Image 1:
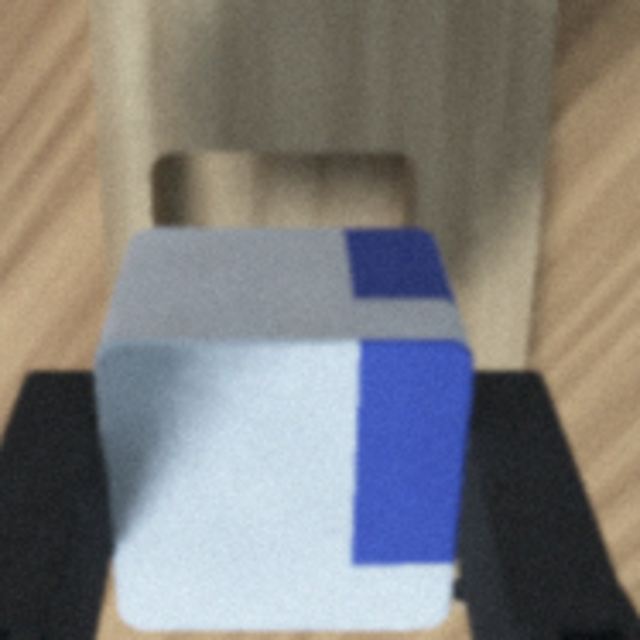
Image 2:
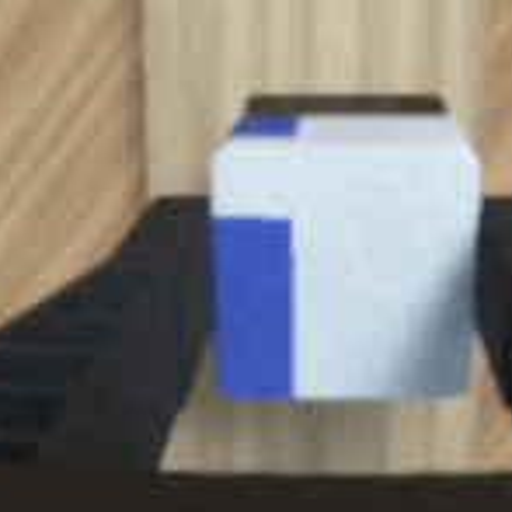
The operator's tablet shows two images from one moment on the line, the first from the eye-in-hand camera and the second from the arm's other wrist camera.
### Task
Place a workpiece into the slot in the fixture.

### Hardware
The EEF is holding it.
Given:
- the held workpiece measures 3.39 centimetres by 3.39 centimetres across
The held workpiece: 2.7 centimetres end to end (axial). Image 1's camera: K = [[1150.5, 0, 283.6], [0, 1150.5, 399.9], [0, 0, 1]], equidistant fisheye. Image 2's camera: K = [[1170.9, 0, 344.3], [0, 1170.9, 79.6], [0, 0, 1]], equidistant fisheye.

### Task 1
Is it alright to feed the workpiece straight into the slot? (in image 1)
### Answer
Yes. It's lined up and straight, so slide it straight in.
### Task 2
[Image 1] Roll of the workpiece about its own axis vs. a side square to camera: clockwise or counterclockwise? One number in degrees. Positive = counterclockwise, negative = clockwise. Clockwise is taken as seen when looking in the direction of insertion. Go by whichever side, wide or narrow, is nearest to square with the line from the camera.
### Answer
-1
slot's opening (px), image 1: [283, 275]
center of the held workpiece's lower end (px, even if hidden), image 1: [282, 363]
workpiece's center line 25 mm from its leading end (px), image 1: [284, 489]
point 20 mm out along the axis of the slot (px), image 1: [283, 345]
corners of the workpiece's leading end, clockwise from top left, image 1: [130, 230], [435, 230], [418, 482], [147, 483]
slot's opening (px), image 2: [344, 193]
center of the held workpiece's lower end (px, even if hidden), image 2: [345, 228]
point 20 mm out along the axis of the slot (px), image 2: [344, 221]
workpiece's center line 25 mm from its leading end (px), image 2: [344, 274]
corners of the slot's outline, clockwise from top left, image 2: [242, 93], [447, 93], [444, 289], [245, 289]
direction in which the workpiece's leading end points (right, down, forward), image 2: [0.01, -0.12, 0.99]
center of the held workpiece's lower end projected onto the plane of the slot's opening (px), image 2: [345, 192]
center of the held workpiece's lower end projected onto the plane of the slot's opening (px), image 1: [283, 276]
